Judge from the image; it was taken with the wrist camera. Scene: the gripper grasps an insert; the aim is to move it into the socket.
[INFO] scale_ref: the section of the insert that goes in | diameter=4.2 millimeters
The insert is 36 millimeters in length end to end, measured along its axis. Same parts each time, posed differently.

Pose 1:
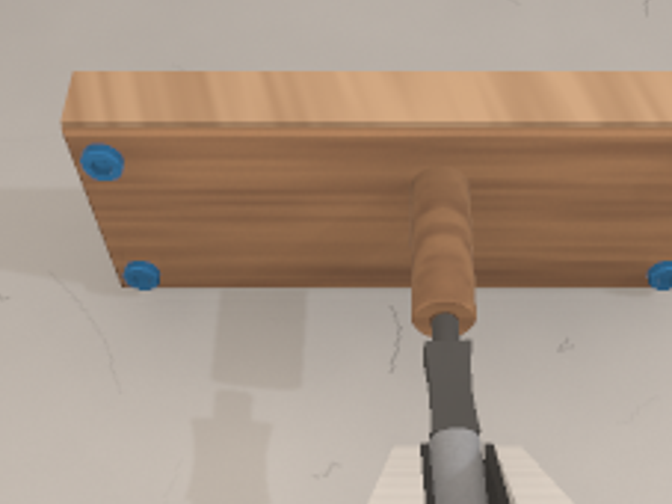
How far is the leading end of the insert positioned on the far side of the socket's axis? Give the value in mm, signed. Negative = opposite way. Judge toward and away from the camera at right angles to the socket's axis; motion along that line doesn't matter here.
-3
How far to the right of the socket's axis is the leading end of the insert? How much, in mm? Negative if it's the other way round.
0
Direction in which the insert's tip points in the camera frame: [-0.04, -0.87, 0.50]

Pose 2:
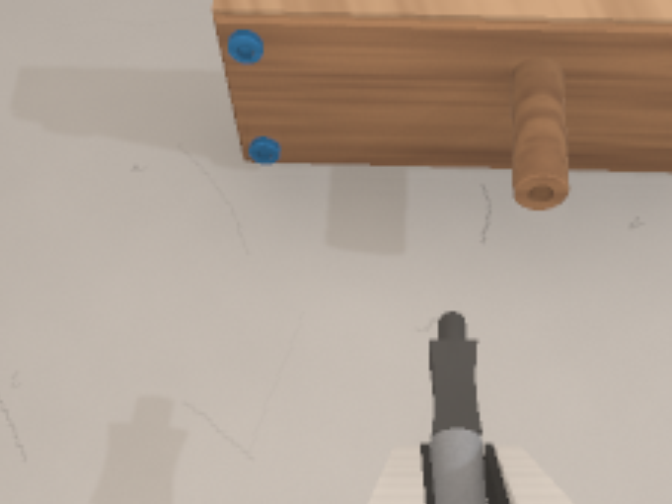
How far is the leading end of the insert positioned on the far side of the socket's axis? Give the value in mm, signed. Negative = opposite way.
-18
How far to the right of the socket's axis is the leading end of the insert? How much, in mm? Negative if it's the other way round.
-15
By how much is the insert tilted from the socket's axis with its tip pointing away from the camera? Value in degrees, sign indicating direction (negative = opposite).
+4
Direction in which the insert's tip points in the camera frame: [0.00, -0.88, 0.48]

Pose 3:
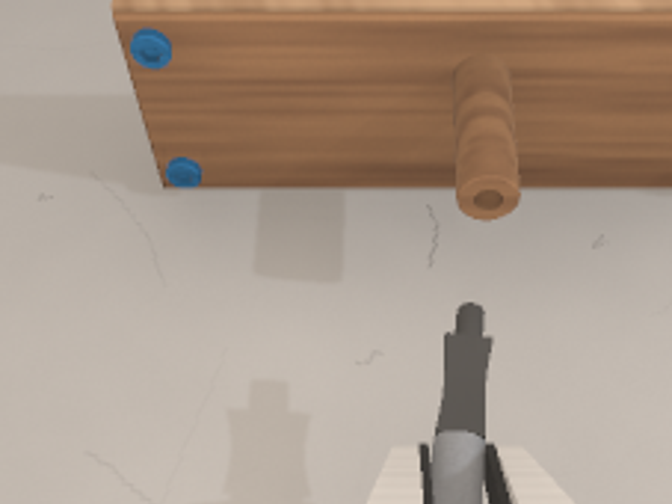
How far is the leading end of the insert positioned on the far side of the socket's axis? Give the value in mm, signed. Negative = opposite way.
0
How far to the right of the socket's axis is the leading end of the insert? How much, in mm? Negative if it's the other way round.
-4
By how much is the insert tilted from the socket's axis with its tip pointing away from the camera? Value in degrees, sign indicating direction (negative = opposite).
-6
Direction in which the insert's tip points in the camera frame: [0.11, -0.92, 0.37]

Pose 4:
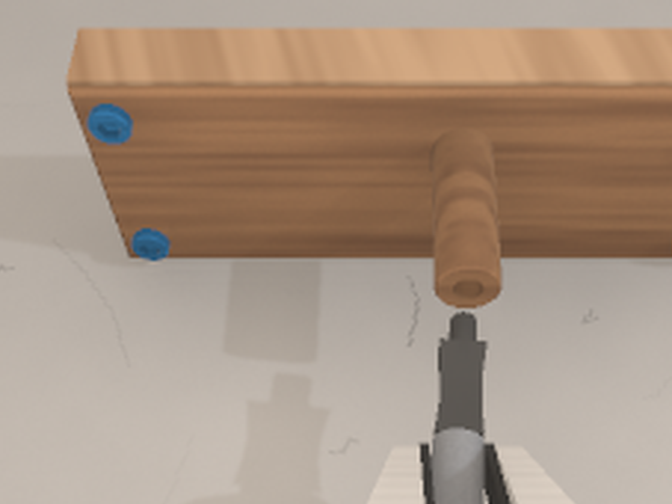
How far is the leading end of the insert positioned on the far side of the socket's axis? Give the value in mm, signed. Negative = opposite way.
+4
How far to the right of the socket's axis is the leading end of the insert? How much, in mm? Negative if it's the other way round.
-1
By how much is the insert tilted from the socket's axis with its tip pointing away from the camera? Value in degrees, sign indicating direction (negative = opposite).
0
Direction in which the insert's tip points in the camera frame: [0.07, -0.87, 0.48]

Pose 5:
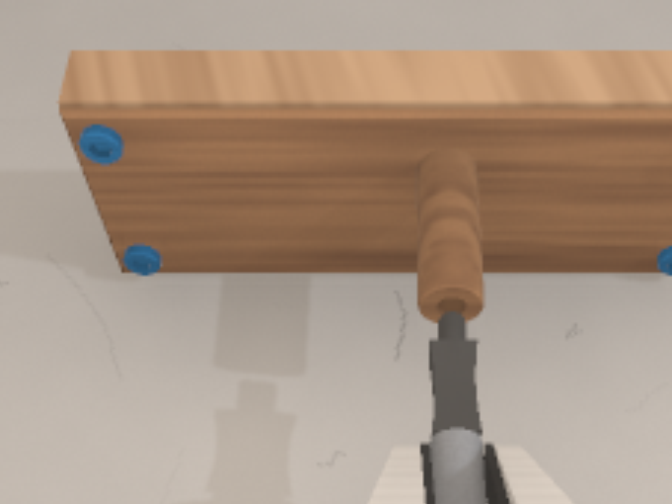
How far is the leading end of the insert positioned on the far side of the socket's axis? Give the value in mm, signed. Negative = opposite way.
0
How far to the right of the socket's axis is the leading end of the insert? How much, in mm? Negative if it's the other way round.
0
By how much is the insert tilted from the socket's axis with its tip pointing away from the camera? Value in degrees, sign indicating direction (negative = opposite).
0
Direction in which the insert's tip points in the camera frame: [0.00, -0.88, 0.48]

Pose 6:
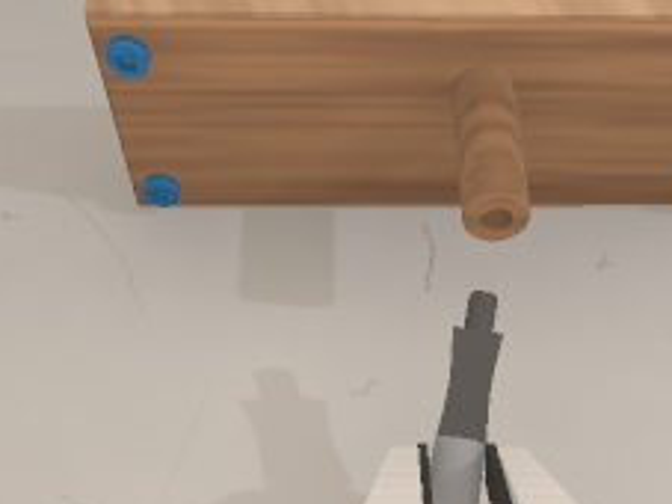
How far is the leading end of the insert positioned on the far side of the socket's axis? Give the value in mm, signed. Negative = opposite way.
0
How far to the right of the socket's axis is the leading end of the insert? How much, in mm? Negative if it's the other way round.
-3
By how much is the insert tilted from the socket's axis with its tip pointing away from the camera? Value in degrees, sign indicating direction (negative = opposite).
-21
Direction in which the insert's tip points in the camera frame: [0.16, -0.98, 0.12]
